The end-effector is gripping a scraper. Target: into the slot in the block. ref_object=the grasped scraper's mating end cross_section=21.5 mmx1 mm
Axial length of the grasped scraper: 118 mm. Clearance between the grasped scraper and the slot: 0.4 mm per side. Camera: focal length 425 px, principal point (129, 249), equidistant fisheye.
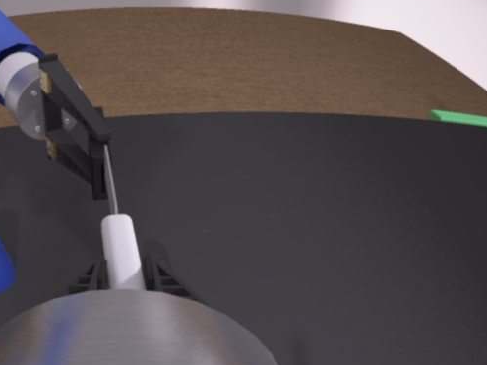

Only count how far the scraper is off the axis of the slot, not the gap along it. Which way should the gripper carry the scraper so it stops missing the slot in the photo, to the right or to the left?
It should carry it to the left.
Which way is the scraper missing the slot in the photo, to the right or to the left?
It's missing it to the right.
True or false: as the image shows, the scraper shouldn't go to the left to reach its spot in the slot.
False
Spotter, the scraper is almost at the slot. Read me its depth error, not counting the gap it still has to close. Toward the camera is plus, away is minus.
+24.0 mm
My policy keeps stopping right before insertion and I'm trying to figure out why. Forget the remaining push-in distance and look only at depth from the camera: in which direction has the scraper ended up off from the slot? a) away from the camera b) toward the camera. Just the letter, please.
b
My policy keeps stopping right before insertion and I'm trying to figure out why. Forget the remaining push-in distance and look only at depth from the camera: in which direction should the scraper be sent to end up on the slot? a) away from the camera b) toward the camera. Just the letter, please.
a
